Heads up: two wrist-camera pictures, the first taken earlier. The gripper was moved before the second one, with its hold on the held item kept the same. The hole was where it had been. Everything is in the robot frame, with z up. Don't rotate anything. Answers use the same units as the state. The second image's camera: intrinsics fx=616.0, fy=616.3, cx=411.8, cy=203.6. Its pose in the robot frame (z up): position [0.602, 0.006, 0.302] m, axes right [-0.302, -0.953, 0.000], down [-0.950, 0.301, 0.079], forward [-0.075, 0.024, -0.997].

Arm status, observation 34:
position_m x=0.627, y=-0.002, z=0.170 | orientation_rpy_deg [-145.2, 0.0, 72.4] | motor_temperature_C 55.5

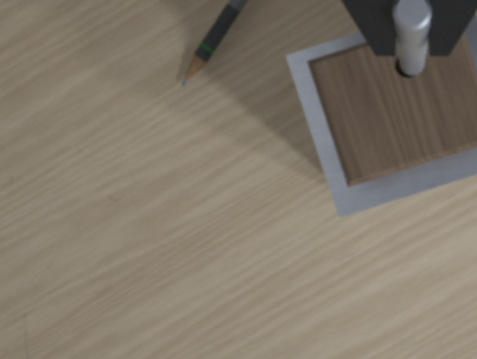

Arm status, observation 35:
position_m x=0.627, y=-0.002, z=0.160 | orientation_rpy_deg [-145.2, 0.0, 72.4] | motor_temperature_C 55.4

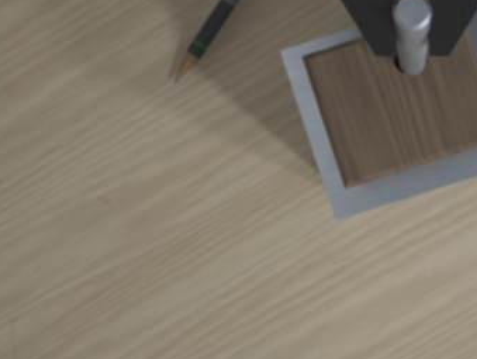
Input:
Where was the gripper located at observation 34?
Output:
x=0.627, y=-0.002, z=0.170

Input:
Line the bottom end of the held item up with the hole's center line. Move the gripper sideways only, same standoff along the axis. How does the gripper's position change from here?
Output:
x=0.002, y=0.001, z=0.000

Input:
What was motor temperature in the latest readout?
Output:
55.4 C

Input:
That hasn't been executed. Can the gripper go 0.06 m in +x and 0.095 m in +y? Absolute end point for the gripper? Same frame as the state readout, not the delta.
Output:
x=0.687, y=0.093, z=0.160
